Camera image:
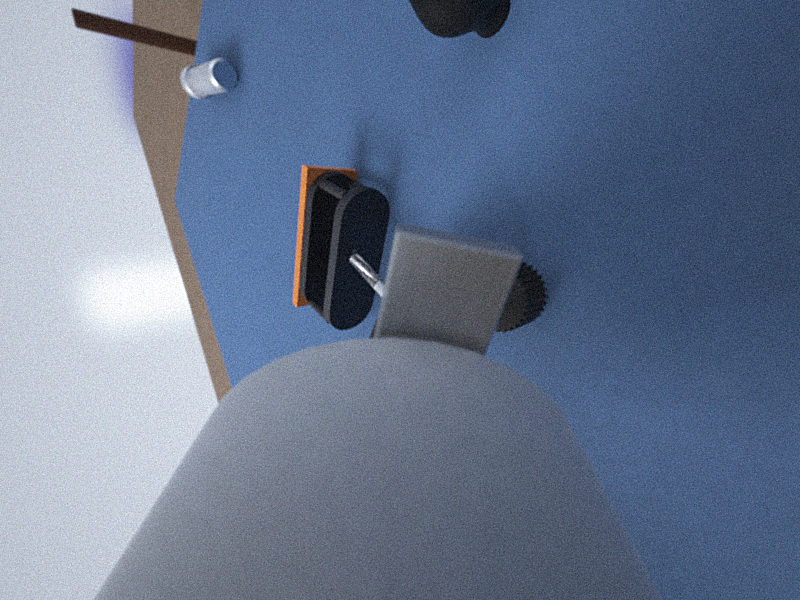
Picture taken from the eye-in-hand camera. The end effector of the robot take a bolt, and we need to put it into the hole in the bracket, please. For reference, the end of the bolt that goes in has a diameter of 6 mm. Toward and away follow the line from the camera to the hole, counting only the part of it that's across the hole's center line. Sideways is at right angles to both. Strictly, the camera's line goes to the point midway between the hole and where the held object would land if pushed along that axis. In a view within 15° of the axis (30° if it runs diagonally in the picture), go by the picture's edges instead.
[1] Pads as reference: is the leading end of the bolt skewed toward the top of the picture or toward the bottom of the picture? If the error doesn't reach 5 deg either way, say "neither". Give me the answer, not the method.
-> up
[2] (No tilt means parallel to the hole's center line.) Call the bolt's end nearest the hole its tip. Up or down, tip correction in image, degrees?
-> Down 8.4°
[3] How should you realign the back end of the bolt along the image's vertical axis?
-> Tilt it up
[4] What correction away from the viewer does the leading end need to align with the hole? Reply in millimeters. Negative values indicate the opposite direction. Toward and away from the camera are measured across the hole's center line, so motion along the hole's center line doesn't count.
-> 2.7
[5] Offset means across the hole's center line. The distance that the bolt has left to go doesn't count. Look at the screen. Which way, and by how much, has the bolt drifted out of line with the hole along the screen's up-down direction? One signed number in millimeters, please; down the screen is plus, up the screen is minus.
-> +1.7 mm
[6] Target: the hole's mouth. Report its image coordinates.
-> [355, 255]
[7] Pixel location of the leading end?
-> [354, 258]
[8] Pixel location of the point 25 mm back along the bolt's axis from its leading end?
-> [381, 287]
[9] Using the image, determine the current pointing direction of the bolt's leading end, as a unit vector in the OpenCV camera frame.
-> [-0.57, -0.60, 0.56]
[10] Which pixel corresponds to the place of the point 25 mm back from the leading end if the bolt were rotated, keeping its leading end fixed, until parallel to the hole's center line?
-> [385, 280]
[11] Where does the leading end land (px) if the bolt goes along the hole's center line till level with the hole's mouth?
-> [350, 255]
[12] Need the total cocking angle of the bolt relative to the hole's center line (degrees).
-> 8.7 deg
